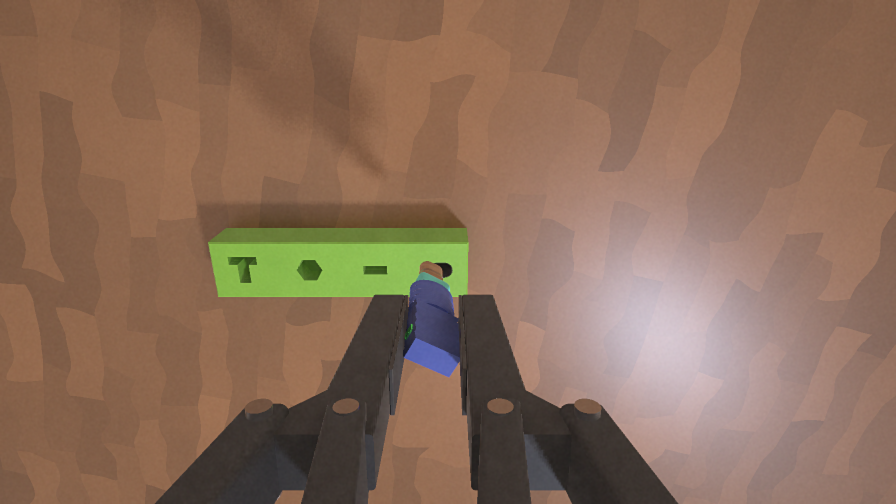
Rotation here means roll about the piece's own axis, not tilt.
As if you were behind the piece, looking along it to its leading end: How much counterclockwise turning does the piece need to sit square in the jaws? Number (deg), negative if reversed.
29
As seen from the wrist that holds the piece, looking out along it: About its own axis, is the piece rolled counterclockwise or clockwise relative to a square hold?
clockwise
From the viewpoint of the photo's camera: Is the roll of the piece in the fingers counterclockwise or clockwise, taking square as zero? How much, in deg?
29 degrees clockwise
